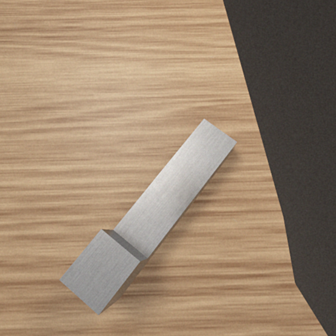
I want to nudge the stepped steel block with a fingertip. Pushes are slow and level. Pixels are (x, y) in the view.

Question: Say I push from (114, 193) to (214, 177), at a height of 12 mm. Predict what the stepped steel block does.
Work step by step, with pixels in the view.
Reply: In the view, it goes mostly right.
The center of mass is at (149, 220).
The push's line passes above the center of mass.
Pushing right, above the center of mass, turns it clockwise.
Answer: It slides, and turns clockwise by about 25° (seen from above).
